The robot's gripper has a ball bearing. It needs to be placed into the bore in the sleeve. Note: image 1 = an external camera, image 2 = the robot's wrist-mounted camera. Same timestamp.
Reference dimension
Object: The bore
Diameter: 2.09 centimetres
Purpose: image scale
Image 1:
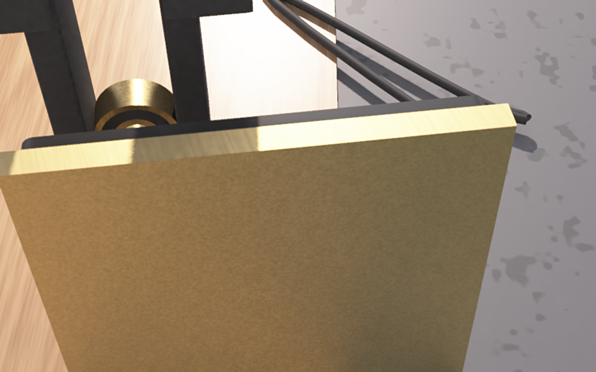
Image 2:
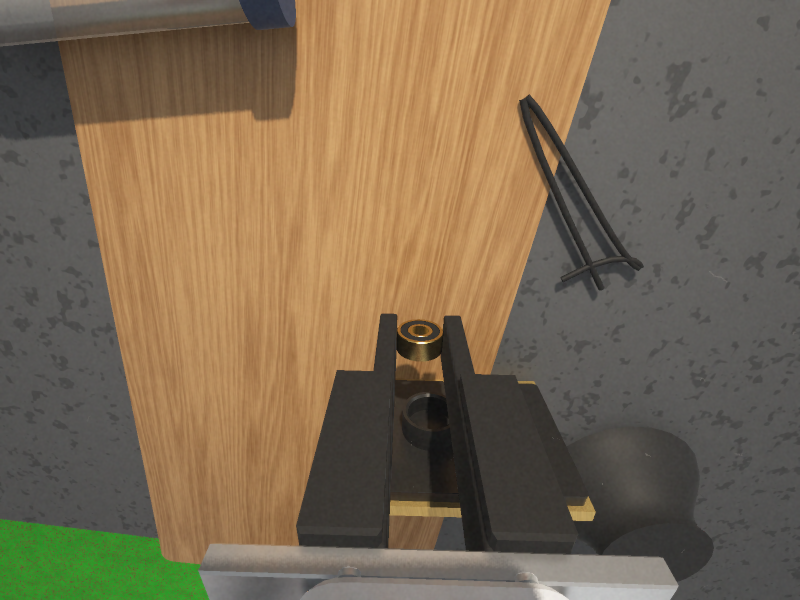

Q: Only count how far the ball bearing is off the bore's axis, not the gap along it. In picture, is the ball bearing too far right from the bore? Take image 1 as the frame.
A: No
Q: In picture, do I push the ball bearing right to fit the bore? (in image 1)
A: Yes
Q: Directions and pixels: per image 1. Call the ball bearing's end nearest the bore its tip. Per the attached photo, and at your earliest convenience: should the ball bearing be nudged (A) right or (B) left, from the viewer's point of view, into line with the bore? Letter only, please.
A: A
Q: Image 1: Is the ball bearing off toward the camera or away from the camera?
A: away from the camera
